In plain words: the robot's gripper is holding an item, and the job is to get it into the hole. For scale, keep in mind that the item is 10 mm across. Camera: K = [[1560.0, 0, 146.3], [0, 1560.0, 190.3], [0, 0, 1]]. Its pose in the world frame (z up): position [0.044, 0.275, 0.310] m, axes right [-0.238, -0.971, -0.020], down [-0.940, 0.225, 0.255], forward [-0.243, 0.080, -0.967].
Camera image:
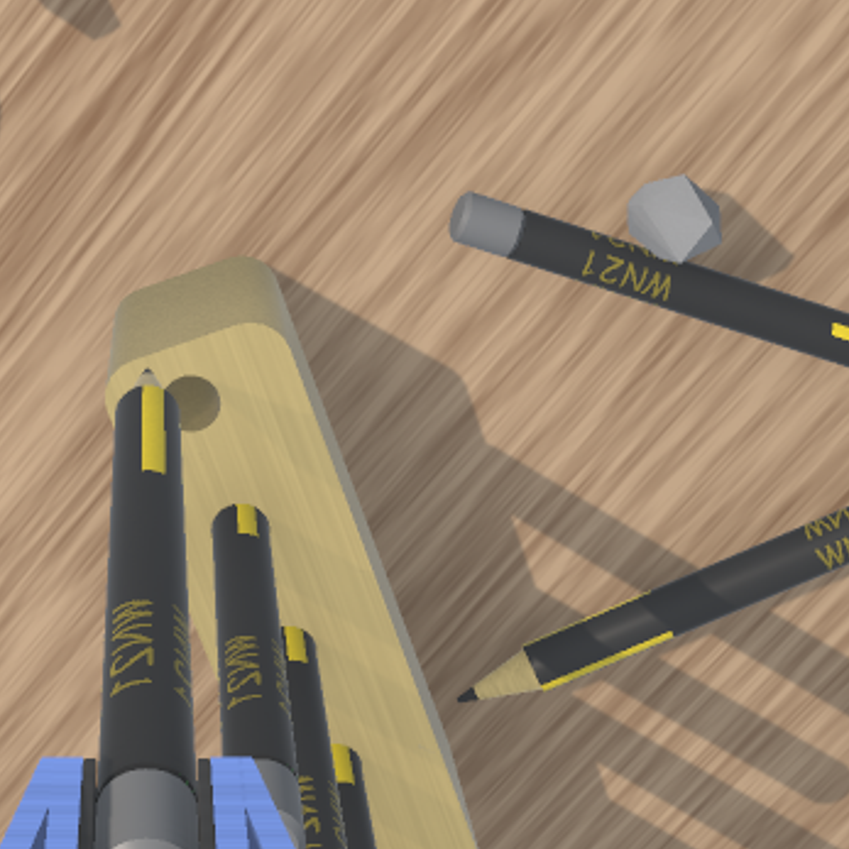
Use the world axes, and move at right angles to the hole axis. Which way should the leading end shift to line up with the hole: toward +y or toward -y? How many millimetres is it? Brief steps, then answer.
Move to the right ≈ 7.3 mm, along [-0.25, -0.97, 0.00]
Move away from the viewer ≈ 10.0 mm, along [-0.97, 0.25, 0.00]
y: 7.3 × -0.97 + 10.0 × 0.25 = -4.6 mm
=> -y, 4.6 mm
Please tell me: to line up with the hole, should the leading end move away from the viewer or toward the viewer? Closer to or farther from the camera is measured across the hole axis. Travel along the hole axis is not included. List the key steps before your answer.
Leading end at [147, 371], hole at [190, 403]
Gap along the axis ≈ 10.6 mm
Pushed straight in, it lands at [148, 348]
Its miss has a component of 54.7 px toward the viewer
Scale that way ≈ 5.48 px/mm
Offset = 54.7 / 5.48 = 10.0 mm
=> Away
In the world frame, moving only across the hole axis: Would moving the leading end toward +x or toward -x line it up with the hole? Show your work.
Move to the right ≈ 7.3 mm, along [-0.25, -0.97, 0.00]
Move away from the viewer ≈ 10.0 mm, along [-0.97, 0.25, 0.00]
x: 7.3 × -0.25 + 10.0 × -0.97 = -11.5 mm
=> -x
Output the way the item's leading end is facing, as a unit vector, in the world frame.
[0.04, 0.01, -1.00]
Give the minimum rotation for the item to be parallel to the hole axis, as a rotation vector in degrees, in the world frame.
[-1, 2, 0]
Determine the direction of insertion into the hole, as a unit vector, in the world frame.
[0.00, 0.00, -1.00]
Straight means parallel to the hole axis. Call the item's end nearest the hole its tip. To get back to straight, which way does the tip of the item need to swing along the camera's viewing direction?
Away from the camera
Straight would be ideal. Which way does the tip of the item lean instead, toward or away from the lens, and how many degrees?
Toward the lens, 2°
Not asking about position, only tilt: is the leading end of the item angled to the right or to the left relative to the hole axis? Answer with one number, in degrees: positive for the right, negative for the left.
-1
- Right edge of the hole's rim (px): [220, 404]
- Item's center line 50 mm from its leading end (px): [147, 522]
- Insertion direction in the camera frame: [0.02, -0.26, 0.97]
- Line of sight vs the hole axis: 23°
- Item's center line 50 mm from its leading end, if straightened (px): [140, 509]
